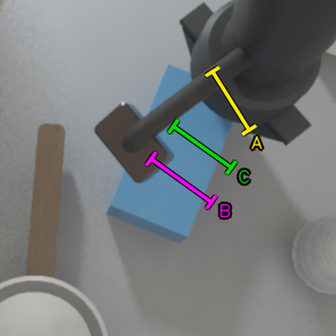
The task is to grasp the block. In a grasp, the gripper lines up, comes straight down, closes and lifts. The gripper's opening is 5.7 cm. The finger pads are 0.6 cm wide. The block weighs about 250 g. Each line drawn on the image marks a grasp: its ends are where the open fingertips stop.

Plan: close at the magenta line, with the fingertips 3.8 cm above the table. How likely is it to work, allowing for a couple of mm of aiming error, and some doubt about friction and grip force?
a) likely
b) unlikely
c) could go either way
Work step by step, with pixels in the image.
Open fingertips: [151, 158] and [211, 202]
Way in: clear.
Between the pads: nothing. They close 0.3 cm short of it.
Answer: b
